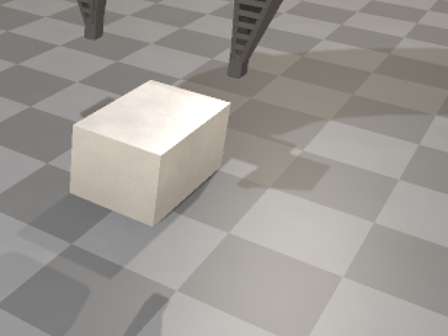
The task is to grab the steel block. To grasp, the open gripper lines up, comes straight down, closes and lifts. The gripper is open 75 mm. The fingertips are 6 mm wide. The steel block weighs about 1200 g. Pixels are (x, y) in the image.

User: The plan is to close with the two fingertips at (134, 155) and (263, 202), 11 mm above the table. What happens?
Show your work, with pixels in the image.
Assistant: Way in: a finger hits the steel block at (140, 106).
Answer: A finger hits the steel block on the way in.
